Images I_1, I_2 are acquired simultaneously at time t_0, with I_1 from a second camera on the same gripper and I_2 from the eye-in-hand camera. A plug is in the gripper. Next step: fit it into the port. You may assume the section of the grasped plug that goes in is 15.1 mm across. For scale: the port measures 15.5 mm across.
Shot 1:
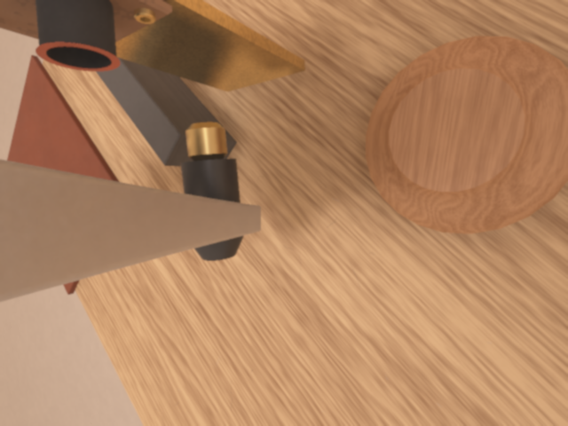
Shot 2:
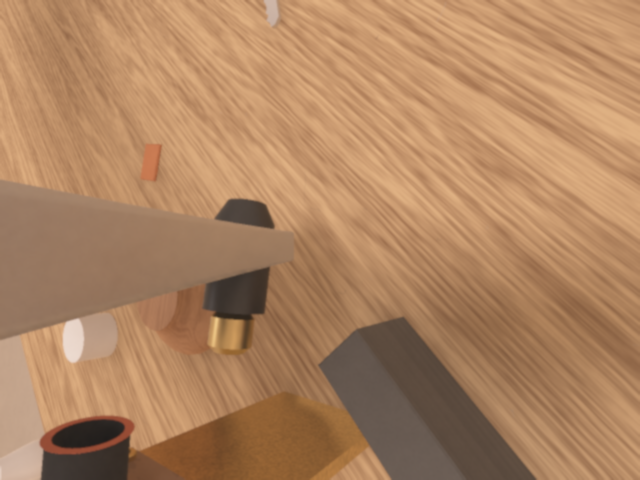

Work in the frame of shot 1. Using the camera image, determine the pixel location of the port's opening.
(80,58)
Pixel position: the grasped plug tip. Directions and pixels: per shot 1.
(204,124)
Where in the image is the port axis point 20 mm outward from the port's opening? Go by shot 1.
(85,131)
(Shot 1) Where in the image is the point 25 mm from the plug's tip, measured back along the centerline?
(211,188)
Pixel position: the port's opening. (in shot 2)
(89,432)
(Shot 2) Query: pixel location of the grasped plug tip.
(228,351)
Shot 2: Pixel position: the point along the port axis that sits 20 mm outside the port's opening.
(96,350)
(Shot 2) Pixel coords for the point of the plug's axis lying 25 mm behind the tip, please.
(237,279)
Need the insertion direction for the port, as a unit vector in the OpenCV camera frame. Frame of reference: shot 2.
[-0.05, 1.00, -0.06]
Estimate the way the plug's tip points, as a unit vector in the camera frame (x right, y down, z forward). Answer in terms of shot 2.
[-0.10, 0.99, -0.12]
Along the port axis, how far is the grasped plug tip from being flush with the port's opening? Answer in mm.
11.8 mm
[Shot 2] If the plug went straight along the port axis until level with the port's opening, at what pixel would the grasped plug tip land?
(226,386)
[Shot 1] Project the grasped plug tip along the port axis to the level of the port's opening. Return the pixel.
(203,93)
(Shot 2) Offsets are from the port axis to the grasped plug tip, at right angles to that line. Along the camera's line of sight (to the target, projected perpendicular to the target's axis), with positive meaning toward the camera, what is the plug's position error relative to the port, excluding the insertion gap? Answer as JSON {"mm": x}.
{"mm": -25.9}
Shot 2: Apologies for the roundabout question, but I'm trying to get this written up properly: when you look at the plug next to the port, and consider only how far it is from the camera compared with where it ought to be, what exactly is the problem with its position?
It's too far from the camera
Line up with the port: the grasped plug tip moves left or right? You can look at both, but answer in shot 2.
left
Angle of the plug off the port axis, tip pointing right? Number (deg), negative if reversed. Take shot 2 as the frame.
-4
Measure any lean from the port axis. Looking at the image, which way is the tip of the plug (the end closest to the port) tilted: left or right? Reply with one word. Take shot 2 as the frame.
left
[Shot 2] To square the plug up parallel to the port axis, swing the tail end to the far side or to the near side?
near side
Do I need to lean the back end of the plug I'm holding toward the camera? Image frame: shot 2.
Yes.
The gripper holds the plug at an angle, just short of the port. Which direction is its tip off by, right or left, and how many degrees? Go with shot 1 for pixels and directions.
Left, 4 degrees
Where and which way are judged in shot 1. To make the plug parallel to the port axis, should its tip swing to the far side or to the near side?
far side
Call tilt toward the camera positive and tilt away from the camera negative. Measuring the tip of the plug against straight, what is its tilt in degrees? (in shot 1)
+3°
